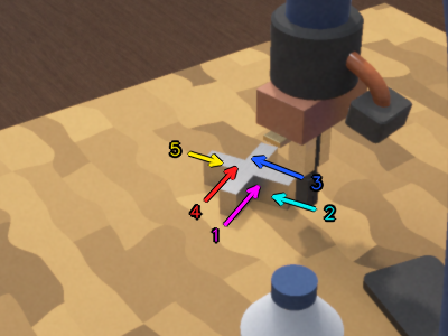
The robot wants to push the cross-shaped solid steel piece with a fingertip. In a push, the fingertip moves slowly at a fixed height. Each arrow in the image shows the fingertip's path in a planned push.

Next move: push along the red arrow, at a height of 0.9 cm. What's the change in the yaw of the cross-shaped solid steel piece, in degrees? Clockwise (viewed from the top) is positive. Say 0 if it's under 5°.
39
